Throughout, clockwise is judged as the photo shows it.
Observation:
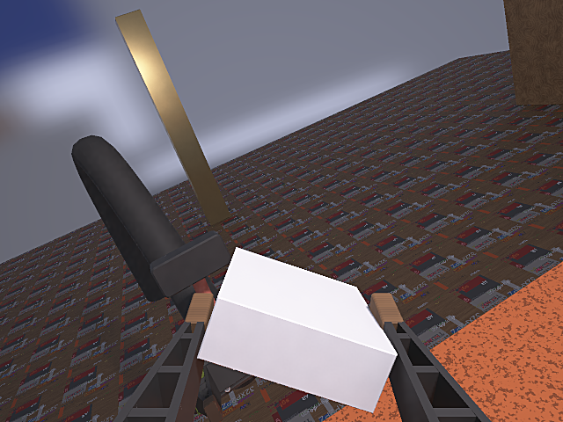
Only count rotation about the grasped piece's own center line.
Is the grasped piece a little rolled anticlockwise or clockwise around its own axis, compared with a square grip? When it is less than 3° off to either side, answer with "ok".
clockwise
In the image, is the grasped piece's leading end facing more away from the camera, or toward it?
away
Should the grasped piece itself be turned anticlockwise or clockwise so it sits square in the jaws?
anticlockwise
